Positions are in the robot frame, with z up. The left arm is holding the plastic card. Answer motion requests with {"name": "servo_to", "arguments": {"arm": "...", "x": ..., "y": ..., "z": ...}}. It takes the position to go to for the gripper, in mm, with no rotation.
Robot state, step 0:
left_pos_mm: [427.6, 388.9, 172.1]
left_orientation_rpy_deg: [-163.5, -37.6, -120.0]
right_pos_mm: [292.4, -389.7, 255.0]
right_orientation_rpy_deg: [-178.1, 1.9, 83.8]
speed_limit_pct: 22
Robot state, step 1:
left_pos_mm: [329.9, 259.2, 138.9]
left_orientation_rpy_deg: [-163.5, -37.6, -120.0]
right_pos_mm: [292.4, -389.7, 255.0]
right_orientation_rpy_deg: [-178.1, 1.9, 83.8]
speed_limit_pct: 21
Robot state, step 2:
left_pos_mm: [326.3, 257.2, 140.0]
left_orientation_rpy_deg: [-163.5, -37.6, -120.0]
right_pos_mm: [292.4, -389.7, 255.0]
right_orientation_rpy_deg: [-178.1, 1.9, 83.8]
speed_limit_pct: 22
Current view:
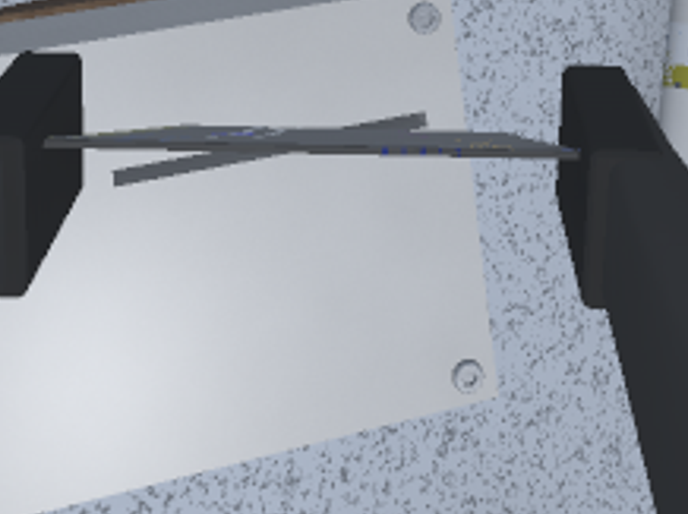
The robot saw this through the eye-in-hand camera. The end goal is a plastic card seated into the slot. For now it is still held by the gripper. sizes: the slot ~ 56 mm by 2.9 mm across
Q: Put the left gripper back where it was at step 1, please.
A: {"name": "servo_to", "arguments": {"arm": "left", "x": 329.9, "y": 259.2, "z": 138.9}}

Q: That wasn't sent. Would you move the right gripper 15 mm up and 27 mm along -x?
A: {"name": "servo_to", "arguments": {"arm": "right", "x": 265.4, "y": -389.7, "z": 270.0}}
